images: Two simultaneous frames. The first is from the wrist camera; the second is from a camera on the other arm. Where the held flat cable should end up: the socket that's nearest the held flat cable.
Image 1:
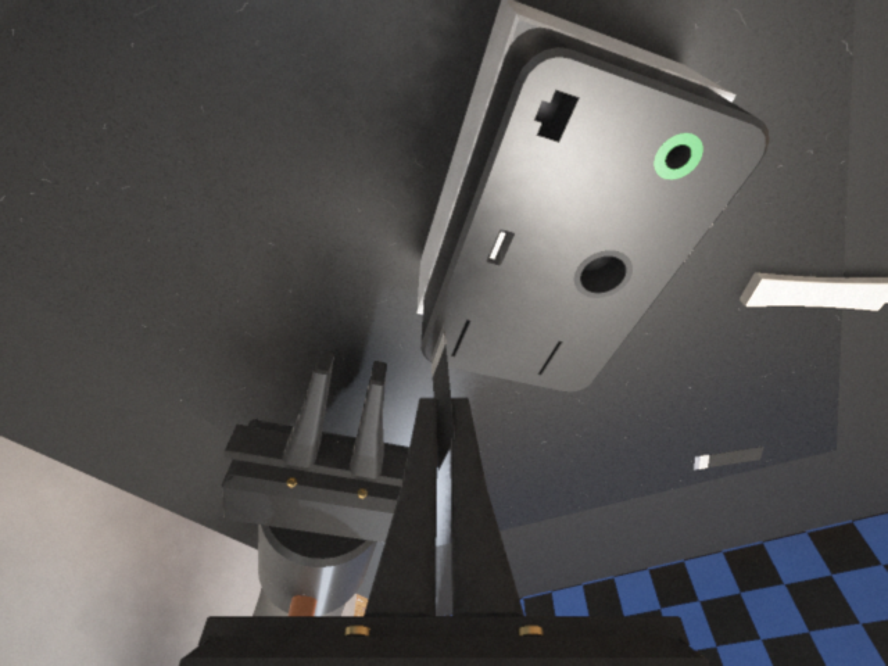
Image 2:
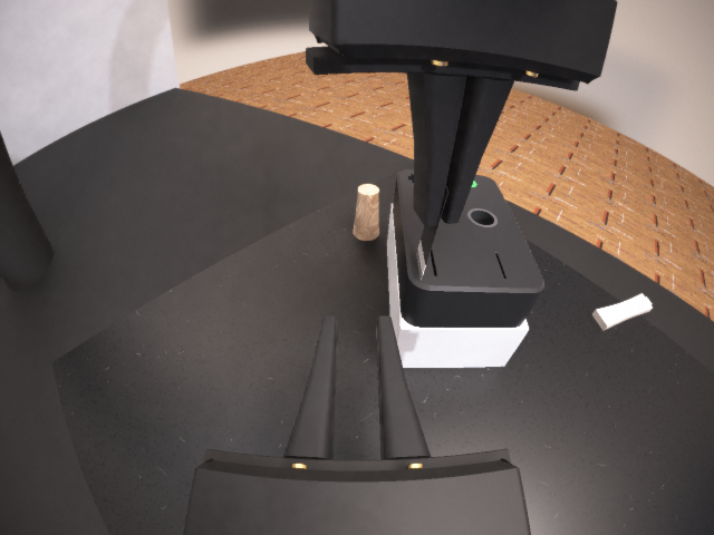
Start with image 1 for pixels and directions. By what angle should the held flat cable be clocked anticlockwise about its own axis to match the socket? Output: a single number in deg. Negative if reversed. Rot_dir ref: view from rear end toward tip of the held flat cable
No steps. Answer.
-1

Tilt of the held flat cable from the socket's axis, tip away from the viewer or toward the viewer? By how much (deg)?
Toward, 1°

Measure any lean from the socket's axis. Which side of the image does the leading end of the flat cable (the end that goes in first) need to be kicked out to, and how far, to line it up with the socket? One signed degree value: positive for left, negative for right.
-4°

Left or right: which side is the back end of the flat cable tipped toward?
Right

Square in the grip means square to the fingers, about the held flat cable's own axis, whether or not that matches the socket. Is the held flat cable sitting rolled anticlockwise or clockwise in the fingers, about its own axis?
Clockwise

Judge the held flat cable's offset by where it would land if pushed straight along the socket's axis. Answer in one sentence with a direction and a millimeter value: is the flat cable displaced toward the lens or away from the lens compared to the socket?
It is displaced 2 mm away from the lens.

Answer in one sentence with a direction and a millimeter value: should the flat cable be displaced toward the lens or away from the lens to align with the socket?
It should be displaced 2 mm toward the lens.
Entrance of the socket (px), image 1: (460, 339)
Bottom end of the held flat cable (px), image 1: (437, 342)
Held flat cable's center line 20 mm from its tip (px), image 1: (440, 382)
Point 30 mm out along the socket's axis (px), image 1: (463, 400)
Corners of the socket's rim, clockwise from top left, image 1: (467, 320), (470, 320), (454, 356), (451, 355)
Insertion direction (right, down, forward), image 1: [0.00, -0.67, 0.75]
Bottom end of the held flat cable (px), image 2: (418, 266)
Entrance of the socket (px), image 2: (433, 262)
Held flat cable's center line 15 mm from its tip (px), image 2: (425, 243)
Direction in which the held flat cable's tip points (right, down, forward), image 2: [-0.10, 0.71, 0.70]
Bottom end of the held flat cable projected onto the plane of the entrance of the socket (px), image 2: (418, 267)
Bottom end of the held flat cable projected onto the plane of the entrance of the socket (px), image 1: (437, 342)
